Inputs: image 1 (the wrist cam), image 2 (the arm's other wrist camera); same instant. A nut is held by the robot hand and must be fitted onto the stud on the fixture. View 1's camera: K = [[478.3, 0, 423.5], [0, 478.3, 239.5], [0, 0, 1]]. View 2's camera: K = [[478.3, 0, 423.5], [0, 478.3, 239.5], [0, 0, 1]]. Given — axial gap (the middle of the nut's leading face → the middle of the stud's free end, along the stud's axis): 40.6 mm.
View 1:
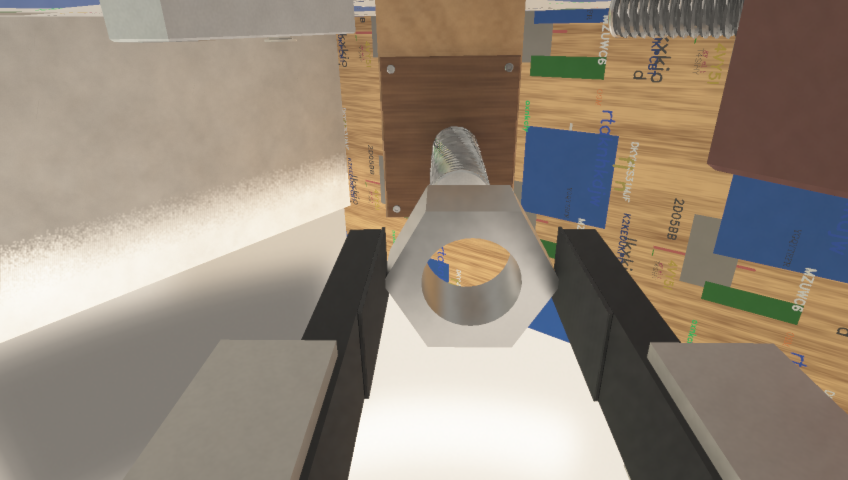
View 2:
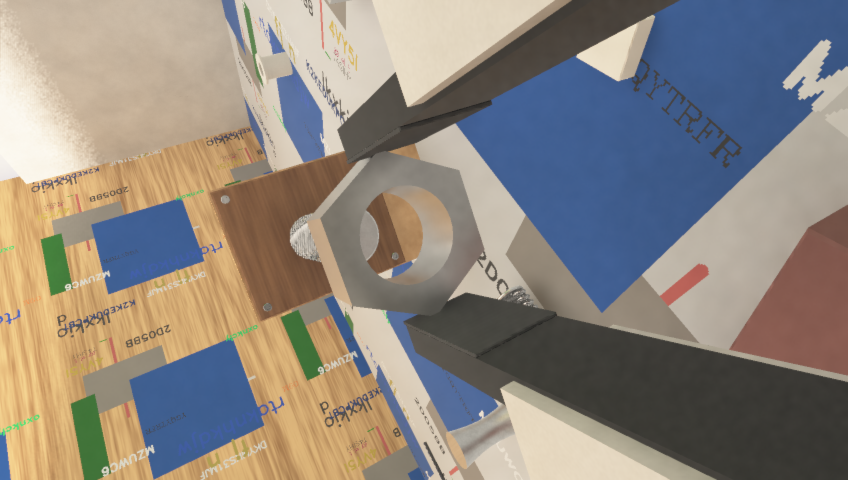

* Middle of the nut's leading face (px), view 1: (467, 248)

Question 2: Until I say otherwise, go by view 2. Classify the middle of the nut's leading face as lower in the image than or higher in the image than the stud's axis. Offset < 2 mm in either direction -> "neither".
neither
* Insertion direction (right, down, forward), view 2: [-0.38, 0.00, 0.92]
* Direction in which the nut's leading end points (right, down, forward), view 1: [0.03, -0.41, 0.91]
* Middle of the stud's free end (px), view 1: (460, 201)
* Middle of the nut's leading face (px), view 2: (383, 235)
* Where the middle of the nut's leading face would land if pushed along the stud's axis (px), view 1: (461, 201)
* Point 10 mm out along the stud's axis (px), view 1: (461, 210)
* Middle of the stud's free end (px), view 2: (349, 235)
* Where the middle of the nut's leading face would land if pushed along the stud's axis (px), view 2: (349, 236)
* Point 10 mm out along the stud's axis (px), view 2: (356, 235)
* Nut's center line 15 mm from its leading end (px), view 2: (400, 235)
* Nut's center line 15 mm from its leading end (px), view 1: (470, 273)
